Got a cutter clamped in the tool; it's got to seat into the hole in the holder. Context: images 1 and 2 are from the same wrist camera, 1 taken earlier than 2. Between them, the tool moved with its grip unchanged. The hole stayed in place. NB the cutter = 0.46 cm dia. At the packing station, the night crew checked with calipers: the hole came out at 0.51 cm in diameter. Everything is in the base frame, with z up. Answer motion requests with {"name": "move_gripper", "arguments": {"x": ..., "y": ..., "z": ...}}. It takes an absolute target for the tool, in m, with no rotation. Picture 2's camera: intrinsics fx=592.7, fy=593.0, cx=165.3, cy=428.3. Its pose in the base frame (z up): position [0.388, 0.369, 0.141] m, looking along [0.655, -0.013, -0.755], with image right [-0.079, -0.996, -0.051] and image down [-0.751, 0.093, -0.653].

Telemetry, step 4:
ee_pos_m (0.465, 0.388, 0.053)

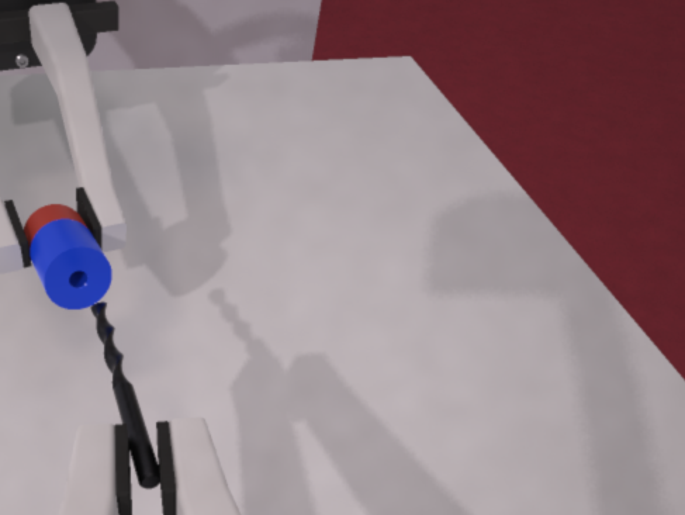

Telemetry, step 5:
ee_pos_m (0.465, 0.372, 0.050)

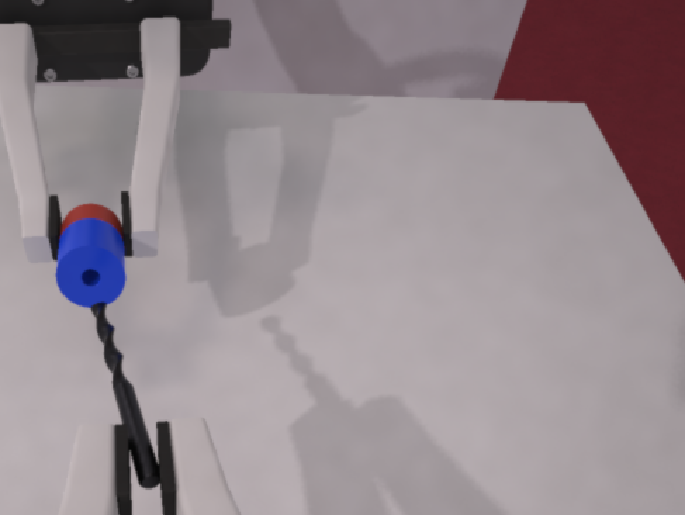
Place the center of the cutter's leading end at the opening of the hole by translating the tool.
{"name": "move_gripper", "arguments": {"x": 0.476, "y": 0.374, "z": 0.051}}
